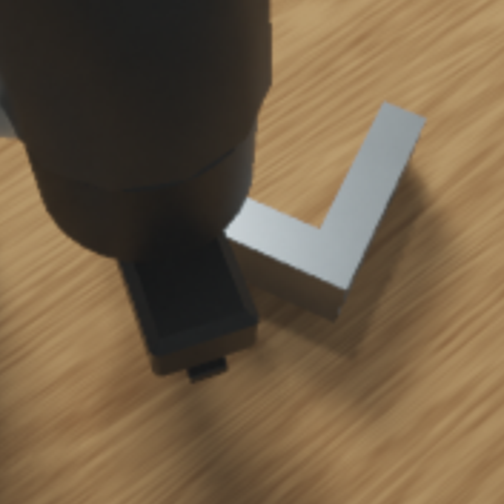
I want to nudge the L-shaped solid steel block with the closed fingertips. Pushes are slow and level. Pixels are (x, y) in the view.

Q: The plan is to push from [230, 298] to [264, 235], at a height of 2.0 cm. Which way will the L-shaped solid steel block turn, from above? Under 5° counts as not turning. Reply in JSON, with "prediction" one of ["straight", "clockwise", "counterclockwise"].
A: {"prediction": "clockwise"}
